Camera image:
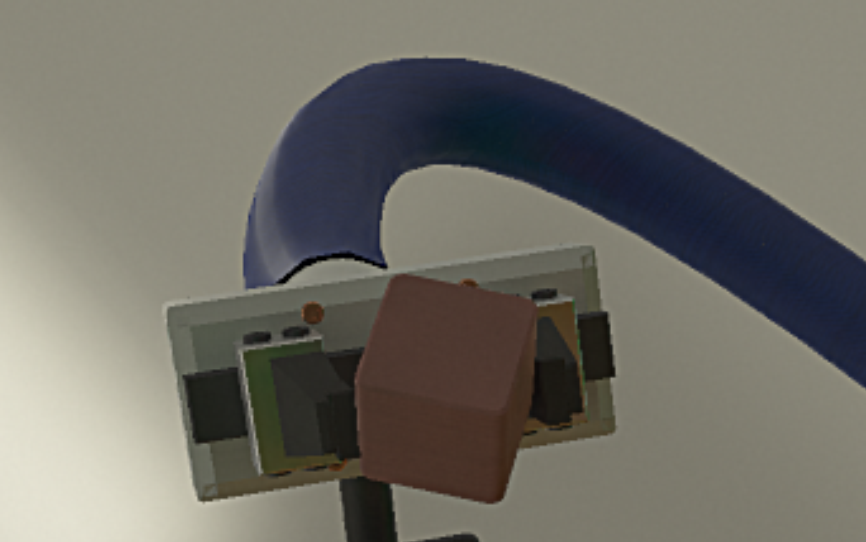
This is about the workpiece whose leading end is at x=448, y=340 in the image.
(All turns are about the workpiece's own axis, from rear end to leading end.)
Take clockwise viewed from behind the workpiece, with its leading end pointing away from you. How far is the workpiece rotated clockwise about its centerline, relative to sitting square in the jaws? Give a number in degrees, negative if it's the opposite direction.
-27

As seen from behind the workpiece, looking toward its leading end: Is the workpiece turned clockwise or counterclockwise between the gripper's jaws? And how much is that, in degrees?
27° counterclockwise

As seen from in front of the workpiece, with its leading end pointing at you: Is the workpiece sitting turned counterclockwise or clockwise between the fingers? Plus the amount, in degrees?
27° clockwise
